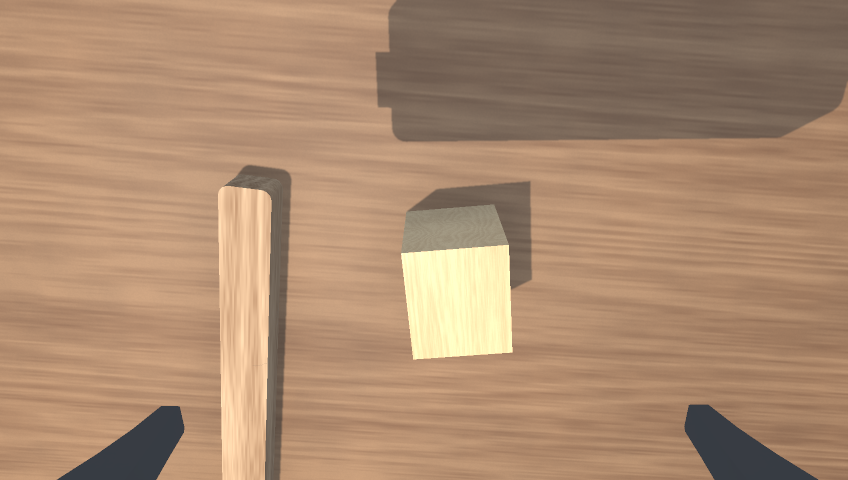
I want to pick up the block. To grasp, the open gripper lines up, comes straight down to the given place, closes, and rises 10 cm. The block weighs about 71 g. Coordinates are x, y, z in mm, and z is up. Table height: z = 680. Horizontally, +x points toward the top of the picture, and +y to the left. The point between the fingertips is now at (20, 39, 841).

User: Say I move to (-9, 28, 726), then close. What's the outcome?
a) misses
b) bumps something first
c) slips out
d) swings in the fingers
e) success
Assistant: e

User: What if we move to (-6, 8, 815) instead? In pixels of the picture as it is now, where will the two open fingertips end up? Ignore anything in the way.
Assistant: (350, 430) and (741, 429)

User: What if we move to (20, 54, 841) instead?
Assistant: (108, 416) and (611, 415)
